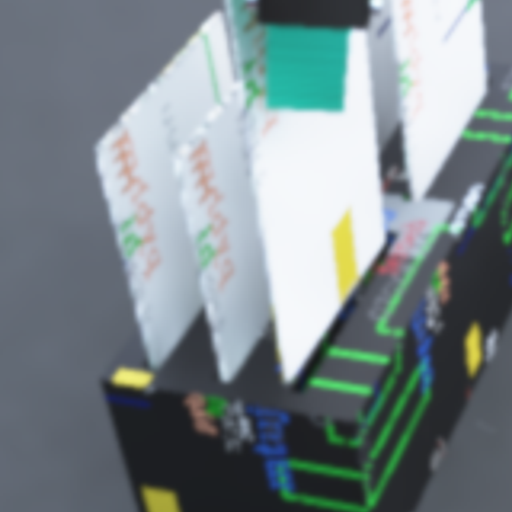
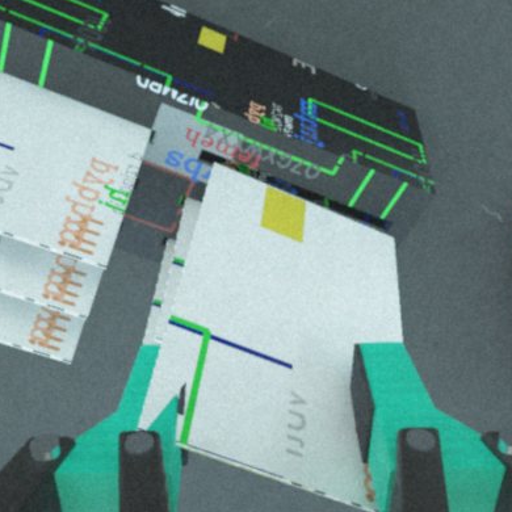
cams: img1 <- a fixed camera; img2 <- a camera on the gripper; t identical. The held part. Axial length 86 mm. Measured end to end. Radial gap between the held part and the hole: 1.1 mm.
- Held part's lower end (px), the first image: (337, 308)
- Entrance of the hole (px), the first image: (346, 306)
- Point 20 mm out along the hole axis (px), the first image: (334, 229)
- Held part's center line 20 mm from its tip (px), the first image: (327, 227)
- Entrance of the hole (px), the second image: (297, 192)
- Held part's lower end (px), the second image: (305, 202)
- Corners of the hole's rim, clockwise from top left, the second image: (203, 151), (391, 223), (385, 231), (199, 160)
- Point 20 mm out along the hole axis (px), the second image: (297, 239)
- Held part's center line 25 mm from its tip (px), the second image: (300, 260)
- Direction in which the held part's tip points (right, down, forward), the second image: [0.11, -0.64, 0.76]
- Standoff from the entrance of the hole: 2 mm
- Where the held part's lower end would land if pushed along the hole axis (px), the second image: (305, 198)
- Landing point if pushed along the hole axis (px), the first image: (338, 314)

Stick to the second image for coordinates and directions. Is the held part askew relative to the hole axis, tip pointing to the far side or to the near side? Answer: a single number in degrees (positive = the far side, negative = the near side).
1

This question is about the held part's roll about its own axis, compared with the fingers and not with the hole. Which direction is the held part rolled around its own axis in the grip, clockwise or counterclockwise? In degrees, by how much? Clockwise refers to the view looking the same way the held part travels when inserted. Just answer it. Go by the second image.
23° clockwise

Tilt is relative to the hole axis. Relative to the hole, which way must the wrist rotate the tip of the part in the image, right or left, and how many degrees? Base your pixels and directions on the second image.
Left, 3 degrees

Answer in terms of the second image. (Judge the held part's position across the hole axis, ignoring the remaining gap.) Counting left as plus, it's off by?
-2 mm

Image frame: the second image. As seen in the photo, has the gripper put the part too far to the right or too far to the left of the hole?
It has put it too far to the right.

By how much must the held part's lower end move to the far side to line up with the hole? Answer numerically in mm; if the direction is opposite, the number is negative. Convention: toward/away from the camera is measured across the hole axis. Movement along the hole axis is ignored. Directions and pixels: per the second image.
-2

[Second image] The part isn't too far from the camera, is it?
Yes, it is.

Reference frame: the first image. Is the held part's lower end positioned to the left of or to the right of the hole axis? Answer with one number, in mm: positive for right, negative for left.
-2

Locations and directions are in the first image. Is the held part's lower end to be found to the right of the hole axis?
No
